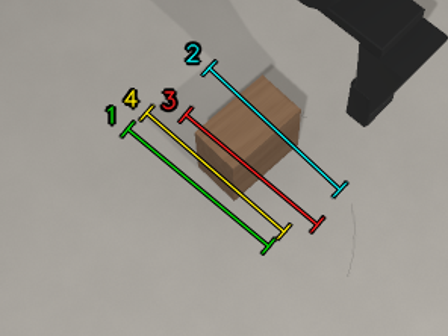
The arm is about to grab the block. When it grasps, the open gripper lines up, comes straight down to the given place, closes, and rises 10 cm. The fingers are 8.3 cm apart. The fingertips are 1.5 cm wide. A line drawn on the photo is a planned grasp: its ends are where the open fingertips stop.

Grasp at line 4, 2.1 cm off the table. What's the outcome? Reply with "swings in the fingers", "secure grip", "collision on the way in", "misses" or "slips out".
secure grip
